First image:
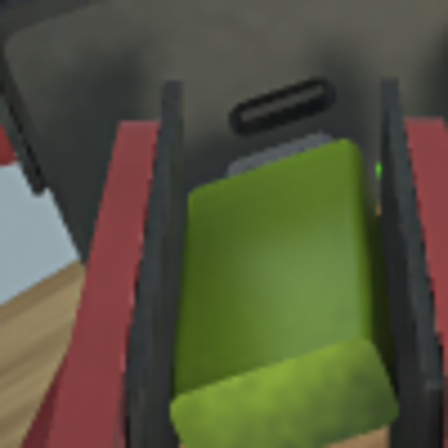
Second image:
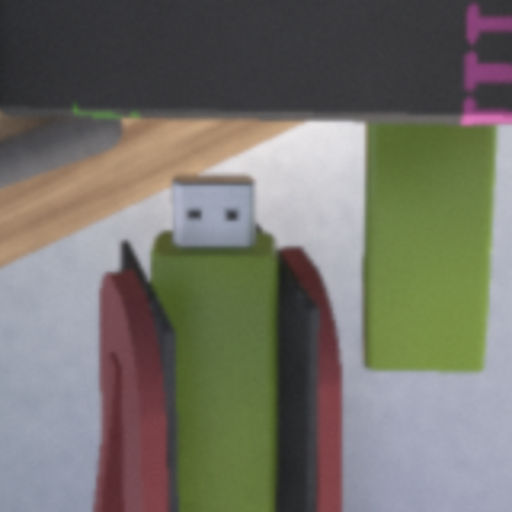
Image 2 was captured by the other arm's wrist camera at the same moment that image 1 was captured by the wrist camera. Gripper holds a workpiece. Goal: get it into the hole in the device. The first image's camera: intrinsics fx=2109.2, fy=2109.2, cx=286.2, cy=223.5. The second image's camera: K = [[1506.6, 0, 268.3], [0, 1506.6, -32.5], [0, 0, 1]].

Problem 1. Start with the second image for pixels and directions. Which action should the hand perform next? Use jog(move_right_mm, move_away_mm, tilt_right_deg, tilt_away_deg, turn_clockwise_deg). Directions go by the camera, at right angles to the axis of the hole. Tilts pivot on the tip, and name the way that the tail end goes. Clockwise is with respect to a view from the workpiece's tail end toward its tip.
jog(0.0, 0.0, 0, 0, 0)
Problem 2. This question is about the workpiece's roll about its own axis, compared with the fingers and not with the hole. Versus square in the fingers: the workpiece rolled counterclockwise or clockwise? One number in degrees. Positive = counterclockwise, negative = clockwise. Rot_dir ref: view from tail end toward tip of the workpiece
19.6
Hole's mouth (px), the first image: (282, 107)
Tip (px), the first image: (282, 160)
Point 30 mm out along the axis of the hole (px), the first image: (281, 272)
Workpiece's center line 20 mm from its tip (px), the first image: (283, 279)
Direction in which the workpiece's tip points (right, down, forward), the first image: [-0.01, -0.40, 0.92]
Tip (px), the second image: (213, 178)
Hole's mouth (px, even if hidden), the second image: (212, 71)
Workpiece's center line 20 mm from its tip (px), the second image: (215, 359)
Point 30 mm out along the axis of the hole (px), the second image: (214, 349)
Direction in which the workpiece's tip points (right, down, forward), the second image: [0.00, -0.96, -0.27]
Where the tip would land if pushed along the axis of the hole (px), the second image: (212, 71)
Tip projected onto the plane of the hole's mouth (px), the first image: (282, 106)
